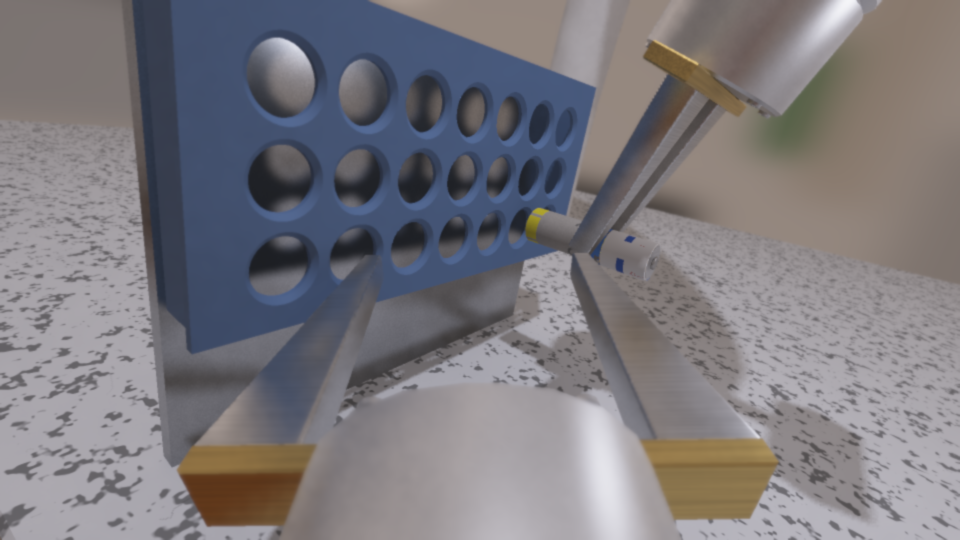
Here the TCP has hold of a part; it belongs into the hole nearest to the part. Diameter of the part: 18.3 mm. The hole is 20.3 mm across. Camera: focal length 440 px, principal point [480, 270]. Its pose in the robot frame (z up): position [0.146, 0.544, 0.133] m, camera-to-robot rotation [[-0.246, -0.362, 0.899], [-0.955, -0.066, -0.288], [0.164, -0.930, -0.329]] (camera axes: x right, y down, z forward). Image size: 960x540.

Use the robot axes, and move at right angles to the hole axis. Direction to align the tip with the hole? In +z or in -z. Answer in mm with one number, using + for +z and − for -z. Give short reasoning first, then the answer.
Move down in the image ≈ 4.3 mm, along [-0.15, 0.20, -0.97]
Move away from the camera ≈ 1.2 mm, along [0.59, -0.77, -0.25]
z: 4.3 × -0.97 + 1.2 × -0.25 = -4.5 mm
So: -4.5
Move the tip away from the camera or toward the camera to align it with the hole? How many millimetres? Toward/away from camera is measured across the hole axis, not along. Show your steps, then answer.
Tip at [534, 224], hole at [521, 228]
Gap along the axis ≈ 7.6 mm
Pushed straight in, it lands at [522, 220]
Its miss has a component of 1.0 px toward the camera
Scale that way ≈ 0.9 px/mm
Offset = 1.0 / 0.9 = 1.1 mm
So: Away, 1.1 mm
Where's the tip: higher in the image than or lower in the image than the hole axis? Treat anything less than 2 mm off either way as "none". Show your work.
Tip at [534, 224], hole at [521, 228]
Gap along the axis ≈ 7.6 mm
Pushed straight in, it lands at [522, 220]
Its miss has a component of 7.8 px up in the image
Scale that way ≈ 1.83 px/mm
Offset = 7.8 / 1.83 = 4.3 mm
So: Higher
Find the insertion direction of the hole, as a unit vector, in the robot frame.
[0.79, 0.61, 0.00]
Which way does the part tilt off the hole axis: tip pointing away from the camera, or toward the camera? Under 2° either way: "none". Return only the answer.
none
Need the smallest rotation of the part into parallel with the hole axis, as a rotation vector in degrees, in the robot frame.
[0, 0, 0]
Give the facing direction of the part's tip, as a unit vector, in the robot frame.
[0.80, 0.60, 0.00]
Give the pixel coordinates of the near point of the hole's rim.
[512, 225]
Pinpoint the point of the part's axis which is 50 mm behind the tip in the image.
[622, 252]
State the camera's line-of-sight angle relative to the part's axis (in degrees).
62°
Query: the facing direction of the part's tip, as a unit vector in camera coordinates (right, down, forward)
[-0.77, -0.33, 0.54]
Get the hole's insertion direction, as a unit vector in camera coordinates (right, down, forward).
[-0.78, -0.33, 0.54]
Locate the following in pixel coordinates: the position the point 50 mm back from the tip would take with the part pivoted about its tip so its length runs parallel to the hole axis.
[622, 252]
